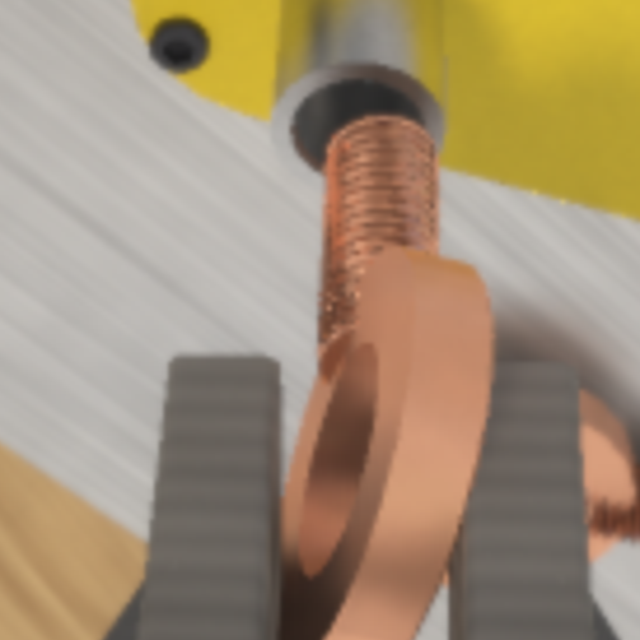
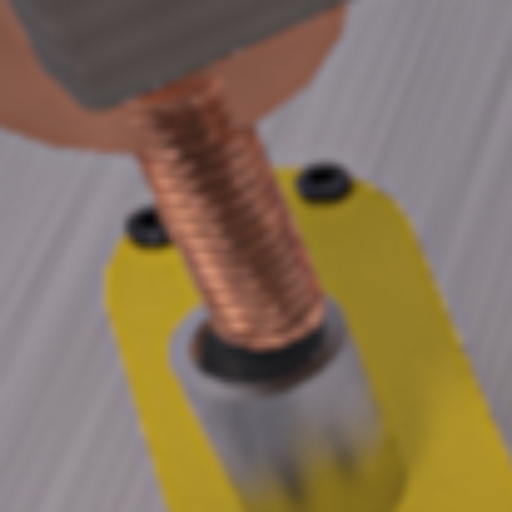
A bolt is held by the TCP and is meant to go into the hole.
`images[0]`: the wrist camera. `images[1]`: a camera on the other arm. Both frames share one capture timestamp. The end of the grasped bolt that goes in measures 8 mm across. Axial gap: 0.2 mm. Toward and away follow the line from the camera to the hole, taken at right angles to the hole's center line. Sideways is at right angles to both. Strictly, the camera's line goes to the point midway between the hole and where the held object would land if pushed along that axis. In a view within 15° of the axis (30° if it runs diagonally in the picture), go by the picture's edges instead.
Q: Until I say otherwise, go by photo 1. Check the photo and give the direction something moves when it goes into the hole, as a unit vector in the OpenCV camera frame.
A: [0.11, -0.72, 0.69]
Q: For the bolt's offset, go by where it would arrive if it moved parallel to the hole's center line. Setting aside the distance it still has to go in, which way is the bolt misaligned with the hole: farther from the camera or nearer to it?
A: Farther
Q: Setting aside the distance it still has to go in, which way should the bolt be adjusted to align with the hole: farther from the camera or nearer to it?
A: Nearer
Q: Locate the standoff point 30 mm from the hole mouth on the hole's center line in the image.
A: [346, 442]
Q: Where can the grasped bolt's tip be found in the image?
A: [382, 156]
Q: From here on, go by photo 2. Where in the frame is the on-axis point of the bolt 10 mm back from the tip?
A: [222, 203]
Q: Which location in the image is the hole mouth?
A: [258, 339]
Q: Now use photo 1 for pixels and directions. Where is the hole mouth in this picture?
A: [357, 131]
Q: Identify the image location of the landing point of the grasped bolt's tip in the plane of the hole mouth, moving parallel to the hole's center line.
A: [382, 154]
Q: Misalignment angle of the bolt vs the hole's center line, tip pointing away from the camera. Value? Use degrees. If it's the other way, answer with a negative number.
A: 0
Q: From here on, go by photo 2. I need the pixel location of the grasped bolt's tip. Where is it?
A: [270, 311]
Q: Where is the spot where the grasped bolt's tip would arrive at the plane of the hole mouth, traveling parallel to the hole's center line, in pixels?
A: [271, 313]
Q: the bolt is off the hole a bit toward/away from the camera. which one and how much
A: away, 2.3 mm
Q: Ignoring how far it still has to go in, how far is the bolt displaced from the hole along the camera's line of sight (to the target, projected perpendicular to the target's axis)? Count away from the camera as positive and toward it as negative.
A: +2.3 mm
